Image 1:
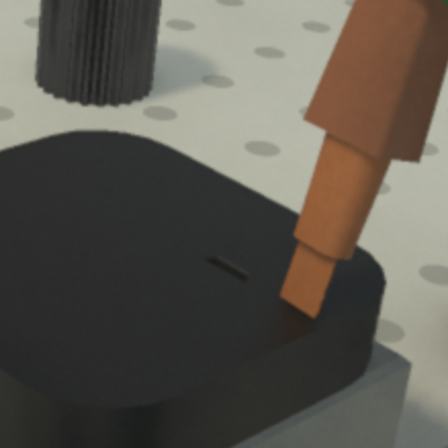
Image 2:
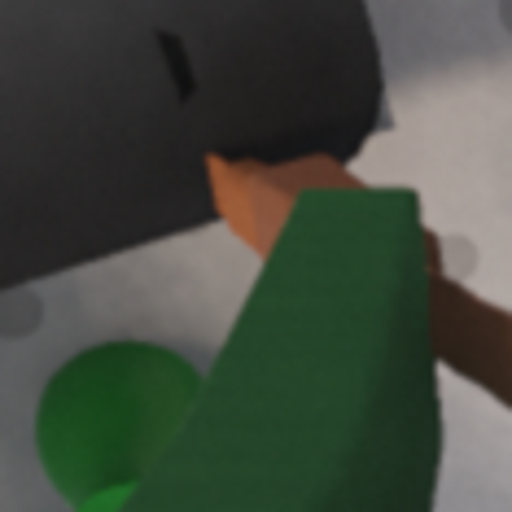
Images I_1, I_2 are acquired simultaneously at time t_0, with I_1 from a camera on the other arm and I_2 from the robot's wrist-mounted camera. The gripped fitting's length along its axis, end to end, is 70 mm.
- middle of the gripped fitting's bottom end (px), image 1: (300, 307)
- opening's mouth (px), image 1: (228, 266)
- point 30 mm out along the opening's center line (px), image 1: (264, 17)
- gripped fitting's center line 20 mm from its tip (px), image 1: (362, 135)
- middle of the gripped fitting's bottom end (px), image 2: (217, 181)
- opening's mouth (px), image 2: (179, 66)
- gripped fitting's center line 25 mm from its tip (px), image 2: (329, 249)
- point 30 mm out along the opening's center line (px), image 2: (202, 170)
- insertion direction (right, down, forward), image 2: [-0.30, -0.37, 0.88]
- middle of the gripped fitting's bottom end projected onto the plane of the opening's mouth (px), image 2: (217, 180)
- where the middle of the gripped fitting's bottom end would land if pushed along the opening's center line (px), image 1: (299, 309)
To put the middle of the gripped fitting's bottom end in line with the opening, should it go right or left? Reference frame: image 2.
left
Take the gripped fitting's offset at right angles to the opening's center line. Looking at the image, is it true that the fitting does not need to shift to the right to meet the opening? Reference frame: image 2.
Yes
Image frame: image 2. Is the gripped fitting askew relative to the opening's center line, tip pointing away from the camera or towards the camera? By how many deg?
2 degrees away
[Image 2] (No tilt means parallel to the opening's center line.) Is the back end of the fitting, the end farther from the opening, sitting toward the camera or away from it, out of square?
Toward the camera
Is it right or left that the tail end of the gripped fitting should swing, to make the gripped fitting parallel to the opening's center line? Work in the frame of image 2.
left
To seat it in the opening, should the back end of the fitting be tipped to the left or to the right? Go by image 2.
left
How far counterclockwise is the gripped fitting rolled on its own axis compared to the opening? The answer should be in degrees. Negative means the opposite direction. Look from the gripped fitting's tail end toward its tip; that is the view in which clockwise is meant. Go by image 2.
-8
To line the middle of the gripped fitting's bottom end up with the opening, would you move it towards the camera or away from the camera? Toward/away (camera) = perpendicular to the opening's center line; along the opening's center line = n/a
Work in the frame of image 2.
towards
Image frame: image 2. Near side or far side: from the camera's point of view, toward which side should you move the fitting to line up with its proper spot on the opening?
Near side
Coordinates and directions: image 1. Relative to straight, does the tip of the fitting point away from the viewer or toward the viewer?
toward
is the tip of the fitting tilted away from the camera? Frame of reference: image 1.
no
